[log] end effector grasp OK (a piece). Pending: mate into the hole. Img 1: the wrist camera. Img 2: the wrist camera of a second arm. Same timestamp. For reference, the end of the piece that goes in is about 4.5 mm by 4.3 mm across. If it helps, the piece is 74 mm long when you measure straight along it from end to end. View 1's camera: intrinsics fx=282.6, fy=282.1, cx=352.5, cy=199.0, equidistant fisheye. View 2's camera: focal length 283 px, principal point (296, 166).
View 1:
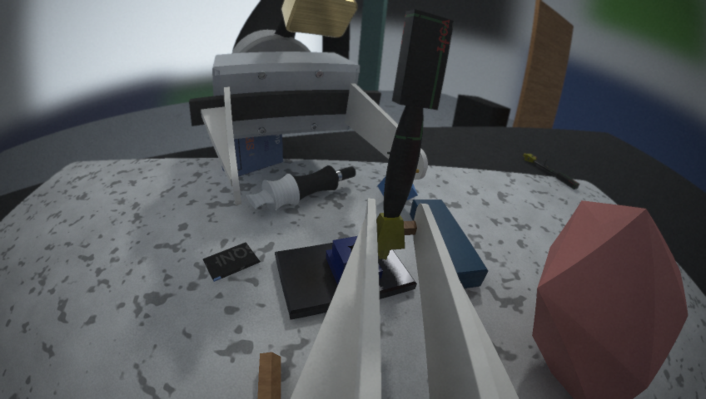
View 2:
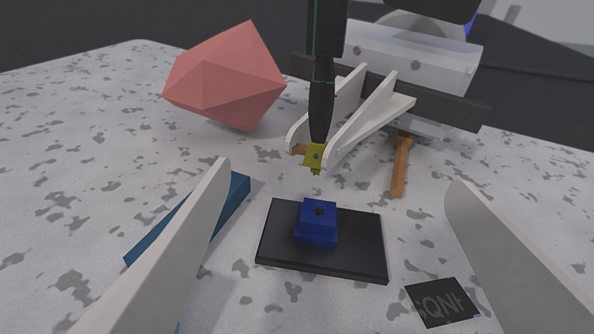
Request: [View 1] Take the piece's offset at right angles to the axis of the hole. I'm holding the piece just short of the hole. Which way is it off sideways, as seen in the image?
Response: Right.

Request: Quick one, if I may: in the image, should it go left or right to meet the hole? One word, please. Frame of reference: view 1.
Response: left

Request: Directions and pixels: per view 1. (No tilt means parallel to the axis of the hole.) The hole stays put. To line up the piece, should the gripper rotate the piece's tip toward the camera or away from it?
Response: Rotate the tip 3° away from the camera.

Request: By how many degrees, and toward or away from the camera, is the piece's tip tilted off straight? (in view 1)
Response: 3 degrees, toward the camera.

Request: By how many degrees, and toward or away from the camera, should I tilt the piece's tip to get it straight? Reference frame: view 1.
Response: 3 degrees, away from the camera.

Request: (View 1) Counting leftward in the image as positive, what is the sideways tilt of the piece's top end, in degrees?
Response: -2°

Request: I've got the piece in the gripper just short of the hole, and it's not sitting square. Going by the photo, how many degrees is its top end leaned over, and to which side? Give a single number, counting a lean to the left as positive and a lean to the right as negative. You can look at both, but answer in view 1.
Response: -2°

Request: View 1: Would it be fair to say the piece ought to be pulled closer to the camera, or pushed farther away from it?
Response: pushed
